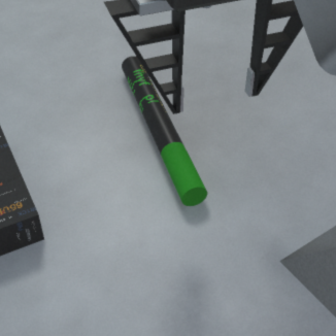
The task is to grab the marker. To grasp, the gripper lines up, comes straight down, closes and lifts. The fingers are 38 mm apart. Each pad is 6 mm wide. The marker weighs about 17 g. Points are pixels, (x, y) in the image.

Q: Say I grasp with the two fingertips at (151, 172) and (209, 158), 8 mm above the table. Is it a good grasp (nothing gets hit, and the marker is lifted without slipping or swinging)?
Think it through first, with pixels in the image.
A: Way in: clear.
The fingers overlap it by 9 mm from their tips.
Width at the pads: 15 mm
Once gripped, the pads press on it head-on.
Weight: about 17 g
Center of mass: (159, 122), 42 mm horizontally from the middle of where it's gripped
The pads can hold that.
Answer: Yes
